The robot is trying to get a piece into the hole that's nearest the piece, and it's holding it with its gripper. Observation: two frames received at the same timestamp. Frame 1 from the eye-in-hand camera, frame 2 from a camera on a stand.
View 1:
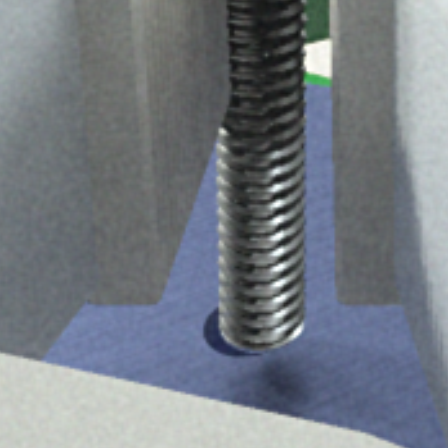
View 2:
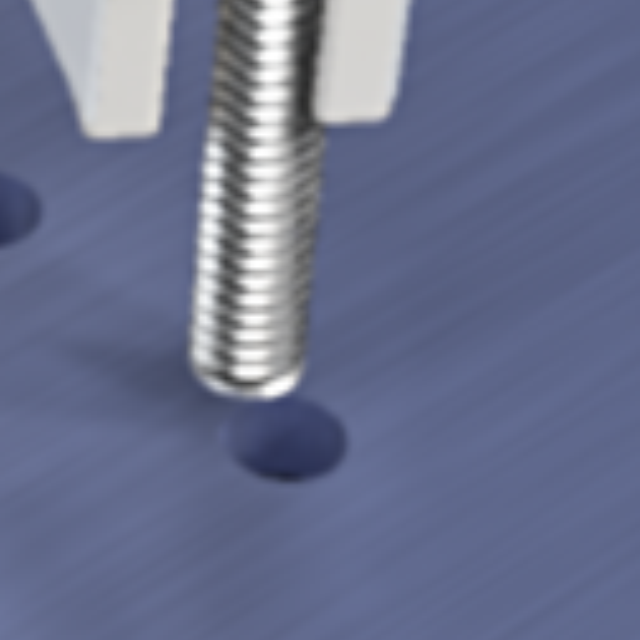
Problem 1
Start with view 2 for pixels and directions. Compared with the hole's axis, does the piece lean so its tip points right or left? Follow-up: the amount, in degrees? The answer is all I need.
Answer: right, 1°
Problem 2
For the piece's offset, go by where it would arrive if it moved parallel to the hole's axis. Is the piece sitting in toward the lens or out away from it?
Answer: out
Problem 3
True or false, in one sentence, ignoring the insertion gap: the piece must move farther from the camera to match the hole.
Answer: False, it must not move farther from the camera.
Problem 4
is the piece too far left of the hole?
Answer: yes
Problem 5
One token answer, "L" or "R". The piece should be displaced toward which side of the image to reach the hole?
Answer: R
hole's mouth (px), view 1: x=247, y=325
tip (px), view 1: x=262, y=325
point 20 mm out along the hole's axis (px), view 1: x=241, y=140
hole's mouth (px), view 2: x=285, y=438
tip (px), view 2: x=246, y=362
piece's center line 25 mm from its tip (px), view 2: x=271, y=75
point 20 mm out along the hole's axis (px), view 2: x=311, y=213
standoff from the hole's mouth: 3.4 mm
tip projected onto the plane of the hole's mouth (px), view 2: x=242, y=399
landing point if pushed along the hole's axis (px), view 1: x=263, y=356
